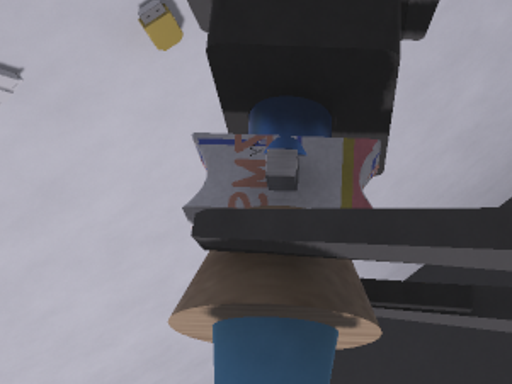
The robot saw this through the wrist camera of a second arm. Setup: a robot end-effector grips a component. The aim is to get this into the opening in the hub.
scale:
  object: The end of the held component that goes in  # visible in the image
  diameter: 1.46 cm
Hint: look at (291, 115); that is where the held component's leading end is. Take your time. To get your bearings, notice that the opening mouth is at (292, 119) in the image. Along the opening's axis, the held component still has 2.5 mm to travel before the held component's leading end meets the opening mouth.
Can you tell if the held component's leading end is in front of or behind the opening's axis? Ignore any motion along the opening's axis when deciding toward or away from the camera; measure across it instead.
In front
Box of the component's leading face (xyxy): [252, 96, 329, 132]
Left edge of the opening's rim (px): (247, 116)
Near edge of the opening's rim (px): (294, 98)
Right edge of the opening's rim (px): (336, 123)
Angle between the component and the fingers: 86 deg
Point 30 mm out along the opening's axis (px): (281, 276)
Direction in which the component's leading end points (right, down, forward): [0.03, -0.91, 0.41]
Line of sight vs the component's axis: 62 deg
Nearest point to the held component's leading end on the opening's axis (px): (291, 131)
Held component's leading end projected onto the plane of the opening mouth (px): (292, 102)
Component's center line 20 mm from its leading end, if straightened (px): (283, 221)
